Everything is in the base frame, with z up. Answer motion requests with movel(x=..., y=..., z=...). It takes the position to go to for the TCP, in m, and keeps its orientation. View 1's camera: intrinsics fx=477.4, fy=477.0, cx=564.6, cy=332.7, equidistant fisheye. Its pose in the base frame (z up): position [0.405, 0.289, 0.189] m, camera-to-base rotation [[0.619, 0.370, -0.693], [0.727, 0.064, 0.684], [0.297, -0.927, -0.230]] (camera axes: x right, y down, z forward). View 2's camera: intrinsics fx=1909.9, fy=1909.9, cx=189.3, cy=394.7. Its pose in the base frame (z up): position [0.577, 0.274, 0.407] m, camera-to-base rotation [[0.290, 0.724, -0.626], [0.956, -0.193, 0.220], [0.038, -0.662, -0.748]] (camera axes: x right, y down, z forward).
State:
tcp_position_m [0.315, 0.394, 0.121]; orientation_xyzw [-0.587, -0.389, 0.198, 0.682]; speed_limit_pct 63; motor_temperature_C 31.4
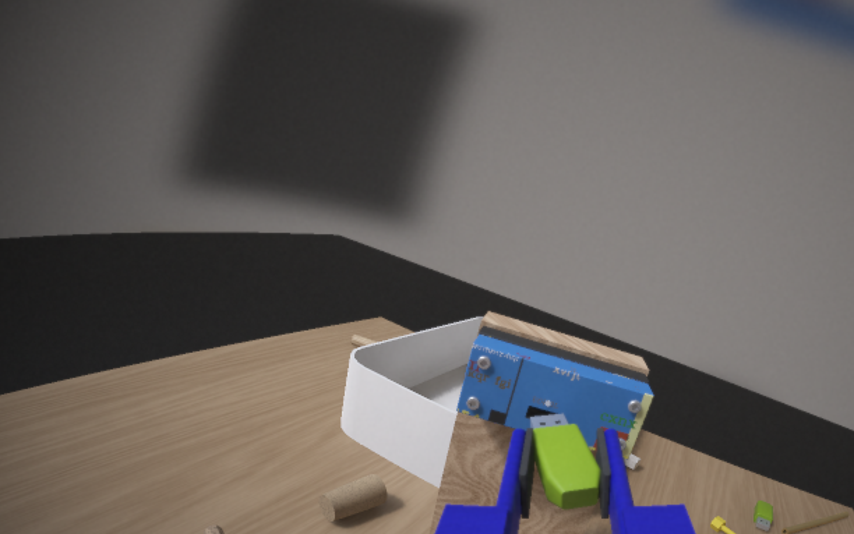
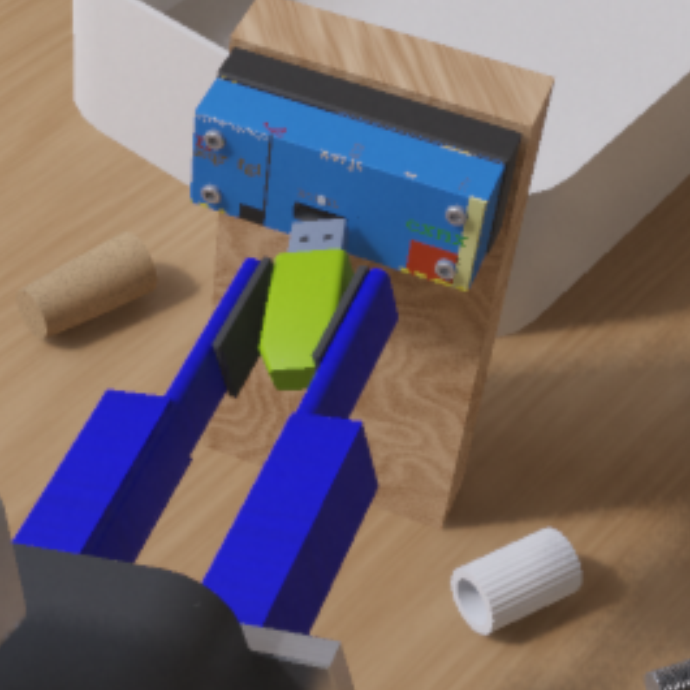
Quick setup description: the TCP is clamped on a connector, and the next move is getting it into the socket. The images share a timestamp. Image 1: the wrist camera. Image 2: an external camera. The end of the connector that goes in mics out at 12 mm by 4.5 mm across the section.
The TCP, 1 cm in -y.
movel(x=0.315, y=0.384, z=0.121)

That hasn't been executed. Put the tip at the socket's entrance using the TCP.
movel(x=0.312, y=0.395, z=0.121)

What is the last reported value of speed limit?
63%
